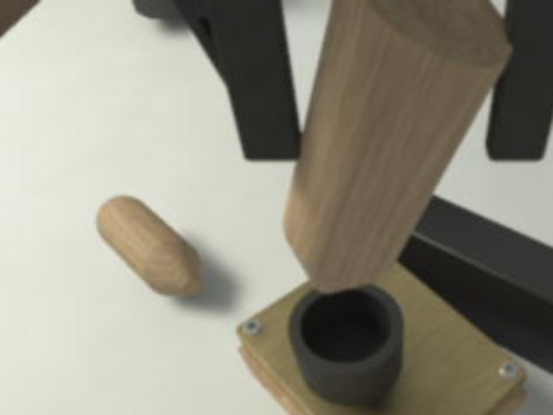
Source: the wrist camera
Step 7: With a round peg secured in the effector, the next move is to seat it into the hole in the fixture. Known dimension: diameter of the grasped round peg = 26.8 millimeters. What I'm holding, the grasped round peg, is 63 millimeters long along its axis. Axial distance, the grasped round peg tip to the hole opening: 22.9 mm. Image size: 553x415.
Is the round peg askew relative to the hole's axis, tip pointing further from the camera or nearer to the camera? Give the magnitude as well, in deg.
6° further

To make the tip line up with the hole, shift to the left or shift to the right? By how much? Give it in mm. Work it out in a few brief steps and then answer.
Tip at (324, 280), hole at (345, 324)
Gap along the axis ≈ 22.9 mm
Pushed straight in, it lands at (334, 334)
Its miss has a component of 12.9 px to the left
Scale that way ≈ 3.29 px/mm
Offset = 12.9 / 3.29 = 3.9 mm
=> 3.9 mm right

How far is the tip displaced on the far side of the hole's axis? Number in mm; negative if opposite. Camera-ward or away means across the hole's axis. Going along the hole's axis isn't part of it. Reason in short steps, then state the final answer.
Tip at (324, 280), hole at (345, 324)
Gap along the axis ≈ 22.9 mm
Pushed straight in, it lands at (334, 334)
Its miss has a component of 7.9 px nearer to the camera
Scale that way ≈ 2.67 px/mm
Offset = 7.9 / 2.67 = 3.0 mm
=> -3.0

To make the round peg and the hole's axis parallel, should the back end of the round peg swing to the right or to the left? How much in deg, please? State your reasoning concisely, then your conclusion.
Tip at (324, 280)
50 mm back along its center line: (397, 90)
If it were straight, that would be at (282, 61)
The difference has a component of 109.7 px to the right
At about 6.07 px/mm, that's 109.7 / 6.07 = 18.1 mm
Its back end leans asin(18.1 / 50) = 21° that way, so its tip points to the left
=> 21° left
